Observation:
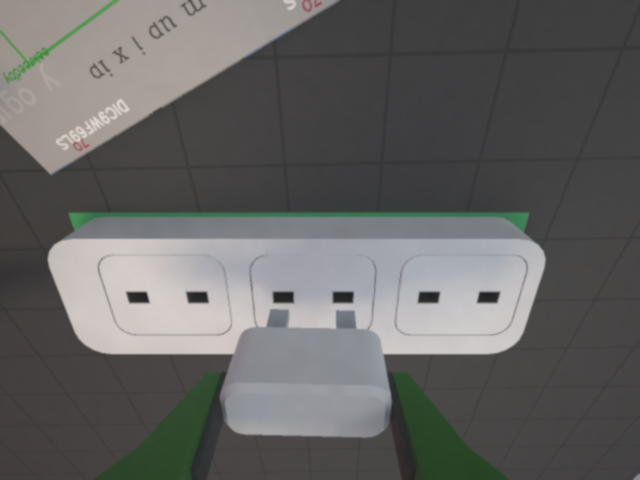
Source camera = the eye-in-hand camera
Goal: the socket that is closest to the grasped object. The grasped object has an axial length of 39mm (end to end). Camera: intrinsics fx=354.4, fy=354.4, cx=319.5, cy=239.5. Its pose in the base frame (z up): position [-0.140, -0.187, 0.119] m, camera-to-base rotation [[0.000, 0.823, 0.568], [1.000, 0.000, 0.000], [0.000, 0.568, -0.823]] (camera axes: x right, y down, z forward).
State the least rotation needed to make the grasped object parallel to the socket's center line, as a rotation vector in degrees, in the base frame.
[-2, 0, 0]
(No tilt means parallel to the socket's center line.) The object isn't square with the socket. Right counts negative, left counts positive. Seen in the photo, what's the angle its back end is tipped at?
2°
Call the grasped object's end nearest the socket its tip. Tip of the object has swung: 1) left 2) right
2
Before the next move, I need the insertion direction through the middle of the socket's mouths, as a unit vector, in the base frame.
[0.14, 0.00, -0.99]
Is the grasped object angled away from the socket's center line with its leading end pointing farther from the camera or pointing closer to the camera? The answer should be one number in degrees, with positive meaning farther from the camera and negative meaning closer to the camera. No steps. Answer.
0
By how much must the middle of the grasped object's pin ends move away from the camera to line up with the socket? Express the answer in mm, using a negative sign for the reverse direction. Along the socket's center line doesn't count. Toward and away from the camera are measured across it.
+1
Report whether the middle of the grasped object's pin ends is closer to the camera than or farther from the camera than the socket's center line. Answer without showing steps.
Closer
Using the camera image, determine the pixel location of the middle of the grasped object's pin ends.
[312, 313]
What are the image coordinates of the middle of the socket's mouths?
[313, 297]
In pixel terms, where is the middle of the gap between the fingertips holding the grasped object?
[307, 381]
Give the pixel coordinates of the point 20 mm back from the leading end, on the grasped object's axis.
[309, 357]
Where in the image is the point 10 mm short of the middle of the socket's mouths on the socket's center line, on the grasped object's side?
[312, 314]
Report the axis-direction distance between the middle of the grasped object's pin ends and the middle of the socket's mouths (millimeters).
11
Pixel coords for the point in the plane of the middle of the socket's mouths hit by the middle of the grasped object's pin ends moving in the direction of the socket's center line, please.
[313, 294]
